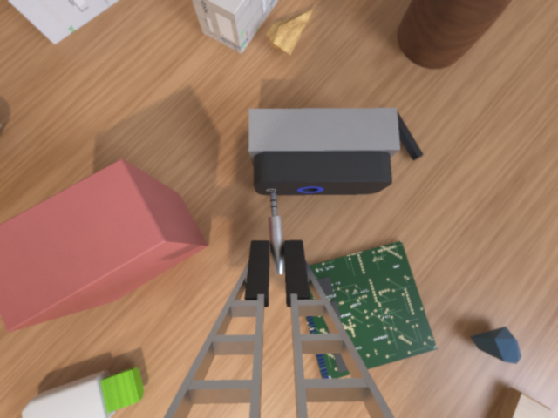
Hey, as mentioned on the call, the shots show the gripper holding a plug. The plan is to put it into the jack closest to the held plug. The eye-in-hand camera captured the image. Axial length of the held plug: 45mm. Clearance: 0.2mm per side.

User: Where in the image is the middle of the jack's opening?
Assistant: [271, 190]
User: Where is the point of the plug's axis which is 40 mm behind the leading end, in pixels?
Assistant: [278, 264]
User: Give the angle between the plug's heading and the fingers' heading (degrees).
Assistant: 48°
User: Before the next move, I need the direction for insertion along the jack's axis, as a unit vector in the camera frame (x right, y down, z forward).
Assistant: [-0.01, -0.99, 0.16]
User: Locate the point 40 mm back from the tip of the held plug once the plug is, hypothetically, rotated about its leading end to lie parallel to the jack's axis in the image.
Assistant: [273, 264]
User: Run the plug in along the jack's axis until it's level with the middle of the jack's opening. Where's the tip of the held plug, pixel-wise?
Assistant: [272, 190]
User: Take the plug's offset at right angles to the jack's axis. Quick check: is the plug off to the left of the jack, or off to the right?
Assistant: It's off to the right.
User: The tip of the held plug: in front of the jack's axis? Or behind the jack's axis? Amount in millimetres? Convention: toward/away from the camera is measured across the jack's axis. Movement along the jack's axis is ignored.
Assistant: Hard to tell from this view: somewhere between 7.0 mm in front and 4.0 mm behind. A closer look or another angle would help.
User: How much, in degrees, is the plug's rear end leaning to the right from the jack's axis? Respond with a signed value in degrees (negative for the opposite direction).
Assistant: 4
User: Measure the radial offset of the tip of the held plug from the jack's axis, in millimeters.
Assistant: 1.1 mm
